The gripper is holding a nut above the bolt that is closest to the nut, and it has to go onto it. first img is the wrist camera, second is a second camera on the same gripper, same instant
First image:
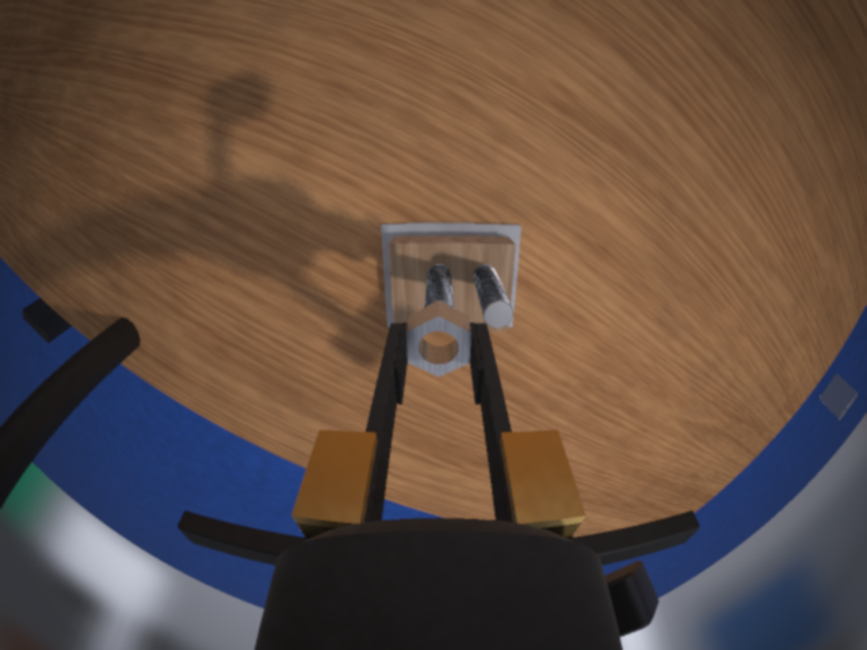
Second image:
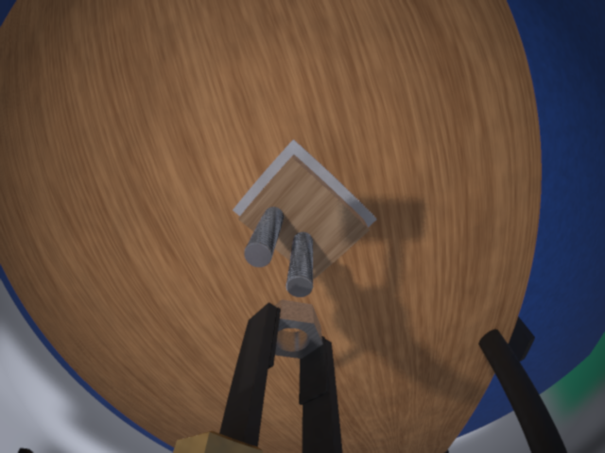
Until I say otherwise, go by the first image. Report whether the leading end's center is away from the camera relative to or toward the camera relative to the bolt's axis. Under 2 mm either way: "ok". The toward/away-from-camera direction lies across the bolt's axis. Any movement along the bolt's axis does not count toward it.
Toward

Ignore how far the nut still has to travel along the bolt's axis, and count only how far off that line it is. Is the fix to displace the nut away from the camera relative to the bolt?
Yes

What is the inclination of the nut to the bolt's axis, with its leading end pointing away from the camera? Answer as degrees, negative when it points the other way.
-3.5

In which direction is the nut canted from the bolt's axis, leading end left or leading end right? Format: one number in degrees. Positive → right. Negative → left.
+1.0

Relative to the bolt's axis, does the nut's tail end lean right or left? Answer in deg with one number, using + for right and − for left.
-1.0
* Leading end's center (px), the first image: [439, 330]
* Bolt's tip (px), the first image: [439, 314]
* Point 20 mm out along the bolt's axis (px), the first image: [439, 334]
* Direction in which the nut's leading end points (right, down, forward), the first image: [0.02, -0.52, 0.85]
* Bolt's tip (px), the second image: [299, 287]
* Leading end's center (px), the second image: [291, 320]
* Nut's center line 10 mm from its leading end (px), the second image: [291, 334]
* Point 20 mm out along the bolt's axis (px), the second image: [297, 311]
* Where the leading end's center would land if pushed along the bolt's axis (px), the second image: [294, 291]
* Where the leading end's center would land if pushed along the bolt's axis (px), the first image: [439, 307]
